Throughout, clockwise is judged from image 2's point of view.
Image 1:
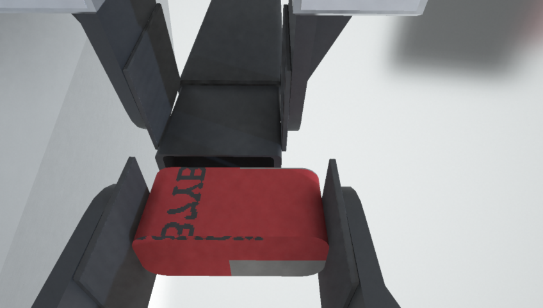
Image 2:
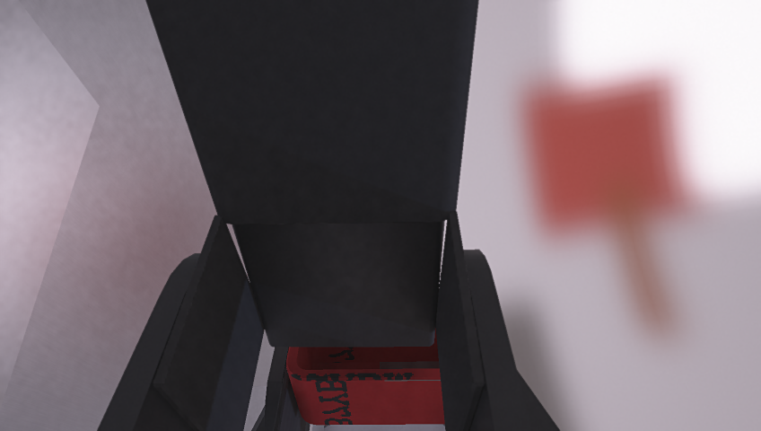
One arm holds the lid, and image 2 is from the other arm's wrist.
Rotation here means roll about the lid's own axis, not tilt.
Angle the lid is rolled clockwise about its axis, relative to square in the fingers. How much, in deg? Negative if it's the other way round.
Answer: 0
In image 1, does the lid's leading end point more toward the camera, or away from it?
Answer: Away
